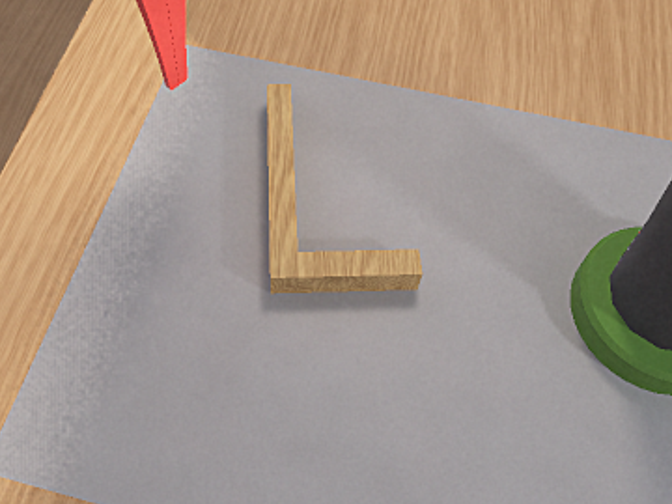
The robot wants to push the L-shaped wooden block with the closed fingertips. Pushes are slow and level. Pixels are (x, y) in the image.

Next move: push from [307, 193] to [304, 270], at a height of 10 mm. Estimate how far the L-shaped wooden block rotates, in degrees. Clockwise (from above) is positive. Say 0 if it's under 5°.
0

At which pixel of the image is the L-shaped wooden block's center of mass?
[305, 209]
